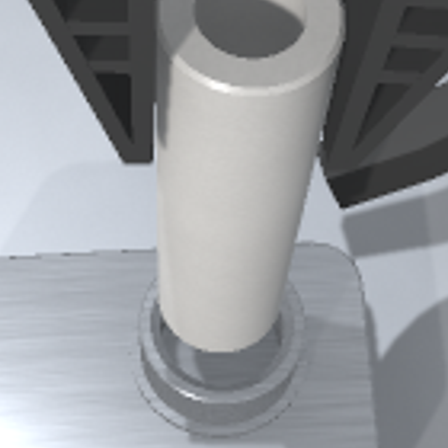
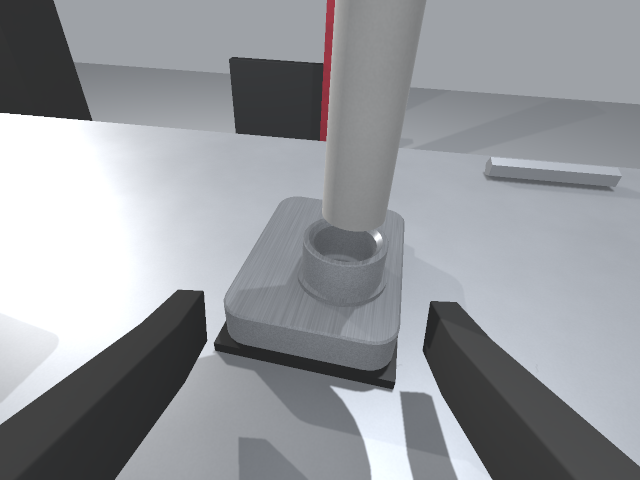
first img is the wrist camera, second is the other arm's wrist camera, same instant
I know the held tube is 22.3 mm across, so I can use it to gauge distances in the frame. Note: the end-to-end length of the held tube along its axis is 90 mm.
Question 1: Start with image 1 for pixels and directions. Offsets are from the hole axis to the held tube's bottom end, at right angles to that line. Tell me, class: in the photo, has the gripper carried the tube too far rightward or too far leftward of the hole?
It has carried it too far leftward.
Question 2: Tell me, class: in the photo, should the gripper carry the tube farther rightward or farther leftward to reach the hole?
It should carry it farther rightward.
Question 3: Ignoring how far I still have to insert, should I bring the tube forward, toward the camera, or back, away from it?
I should bring it forward.
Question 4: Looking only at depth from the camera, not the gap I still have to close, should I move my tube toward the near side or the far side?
Toward the near side.
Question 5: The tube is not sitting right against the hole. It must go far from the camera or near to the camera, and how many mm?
Near to the camera, by 1.6 mm.
